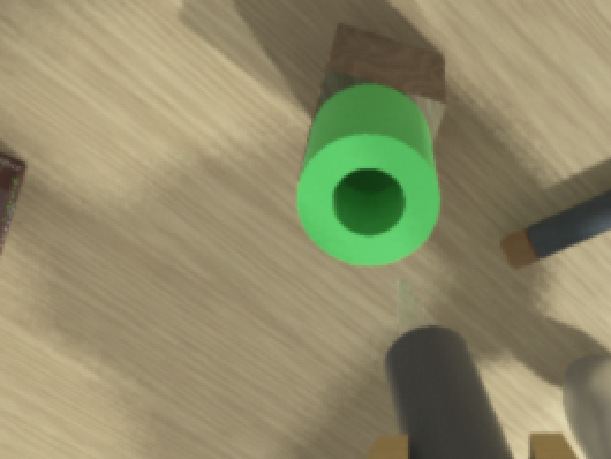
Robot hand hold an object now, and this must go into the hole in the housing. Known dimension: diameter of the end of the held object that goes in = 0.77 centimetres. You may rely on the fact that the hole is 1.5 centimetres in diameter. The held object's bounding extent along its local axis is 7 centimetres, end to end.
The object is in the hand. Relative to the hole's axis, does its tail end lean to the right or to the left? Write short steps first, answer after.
Tip at [401, 281]
30 mm back along its center line: [436, 390]
If it were straight, that would be at [407, 392]
The difference has a component of 29.3 px to the right
At about 7.54 px/mm, that's 29.3 / 7.54 = 3.9 mm
Its tail end leans asin(3.9 / 30) = 7° that way, so its tip points to the left
Answer: Right

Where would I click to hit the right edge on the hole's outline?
[405, 202]

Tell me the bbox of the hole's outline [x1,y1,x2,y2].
[331, 168, 405, 235]

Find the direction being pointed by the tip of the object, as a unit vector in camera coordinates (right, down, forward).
[-0.16, -0.47, 0.87]

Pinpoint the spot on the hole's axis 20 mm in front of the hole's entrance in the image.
[367, 247]

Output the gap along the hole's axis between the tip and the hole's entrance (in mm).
34.2

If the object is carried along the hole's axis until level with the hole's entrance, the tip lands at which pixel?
[397, 199]
